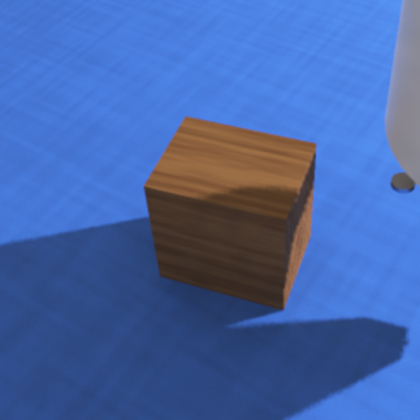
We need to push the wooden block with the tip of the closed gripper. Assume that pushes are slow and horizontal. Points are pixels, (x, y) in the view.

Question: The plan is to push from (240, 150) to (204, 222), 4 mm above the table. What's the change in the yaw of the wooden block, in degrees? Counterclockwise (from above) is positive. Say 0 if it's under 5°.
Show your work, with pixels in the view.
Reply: In the view, it goes mostly down.
The center of mass is at (234, 213). Projected to the push's height, it's at (236, 247).
The push's line passes left of the center of mass.
Pushing down, left of the center of mass, turns it counterclockwise.
Answer: 53
